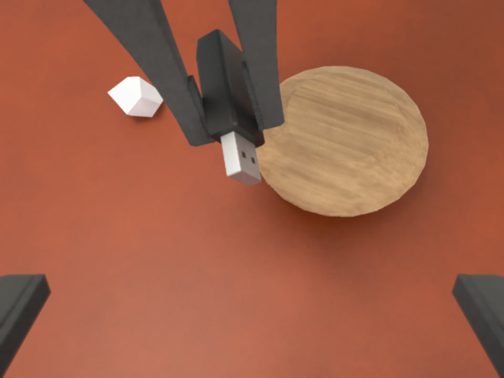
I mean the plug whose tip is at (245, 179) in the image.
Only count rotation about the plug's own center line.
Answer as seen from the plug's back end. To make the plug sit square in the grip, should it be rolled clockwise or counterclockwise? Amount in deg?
19° counterclockwise

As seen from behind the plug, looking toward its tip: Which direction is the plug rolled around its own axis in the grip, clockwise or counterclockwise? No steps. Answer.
Clockwise

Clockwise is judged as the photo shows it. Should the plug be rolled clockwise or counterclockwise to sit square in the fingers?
Clockwise

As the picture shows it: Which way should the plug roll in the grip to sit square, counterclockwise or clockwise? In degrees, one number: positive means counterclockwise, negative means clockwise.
-19
